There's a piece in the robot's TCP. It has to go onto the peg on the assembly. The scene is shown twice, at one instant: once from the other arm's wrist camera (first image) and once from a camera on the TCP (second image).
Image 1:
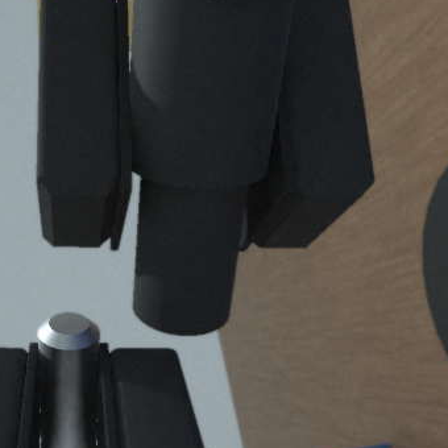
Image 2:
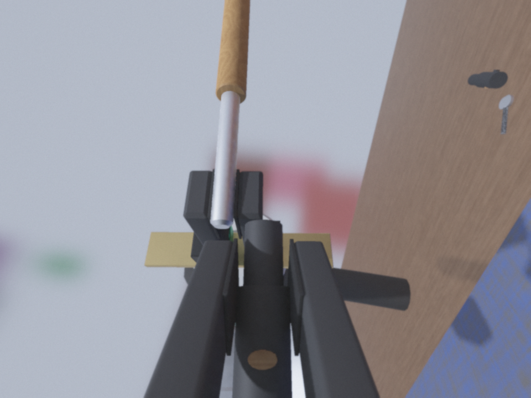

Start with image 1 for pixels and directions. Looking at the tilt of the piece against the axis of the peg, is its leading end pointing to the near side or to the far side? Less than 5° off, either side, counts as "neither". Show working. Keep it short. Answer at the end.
Leading end at (180, 310)
30 mm back along its center line: (201, 108)
If it were straight, that would be at (201, 108)
The difference has a component of 0.0 px to the far side
At about 2.05 px/mm, that's 0.0 / 2.05 = 0.0 mm
Its rear end leans asin(0.0 / 30) = 0° that way
=> neither
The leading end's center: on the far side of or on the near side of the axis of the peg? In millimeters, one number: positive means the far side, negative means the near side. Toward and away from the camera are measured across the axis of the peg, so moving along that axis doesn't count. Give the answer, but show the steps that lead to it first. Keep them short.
Image 1: leading end at (180, 310), peg at (69, 323)
Image 2: leading end at (263, 225), peg at (221, 226)
Let g be the gap along the axis, d the offset away from image 1's camera, and s the offset to the right in image 1
s ≈ 16.1 mm
In image 1 it looks 1.9 mm out along the axis: 0.84 g + 0.54 d - 0.06 s = 1.9
In image 2 it looks -1.5 mm out along the axis: 0.96 g - 0.28 d - 0.02 s = -1.5
Solving: g = 0.2 mm, d = 5.0 mm
=> 5.0
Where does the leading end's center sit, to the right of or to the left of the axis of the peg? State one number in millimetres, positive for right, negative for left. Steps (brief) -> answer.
Leading end at (180, 310), peg at (69, 323)
Gap along the axis ≈ 0.1 mm
Pushed straight on, it lands at (180, 311)
Its miss has a component of 110.4 px right
Scale that way ≈ 6.84 px/mm
Offset = 110.4 / 6.84 = 16.1 mm
=> 16.1
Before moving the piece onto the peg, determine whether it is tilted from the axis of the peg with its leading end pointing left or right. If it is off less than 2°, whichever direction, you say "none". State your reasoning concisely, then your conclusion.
Leading end at (180, 310)
30 mm back along its center line: (201, 108)
If it were straight, that would be at (201, 108)
The difference has a component of 0.0 px left
At about 7.98 px/mm, that's 0.0 / 7.98 = 0.0 mm
Its rear end leans asin(0.0 / 30) = 0° that way
=> none
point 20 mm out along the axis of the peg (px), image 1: (69, 192)
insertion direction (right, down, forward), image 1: [-0.01, 0.88, 0.48]
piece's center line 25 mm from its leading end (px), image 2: (263, 294)
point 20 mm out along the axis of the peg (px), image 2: (217, 279)
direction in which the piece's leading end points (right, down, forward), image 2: [0.01, -0.92, 0.38]
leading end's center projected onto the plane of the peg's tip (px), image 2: (263, 224)
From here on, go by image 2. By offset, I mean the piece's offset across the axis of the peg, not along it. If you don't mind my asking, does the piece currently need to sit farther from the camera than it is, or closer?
farther
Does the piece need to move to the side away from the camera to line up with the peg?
Yes
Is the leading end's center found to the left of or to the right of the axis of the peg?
right
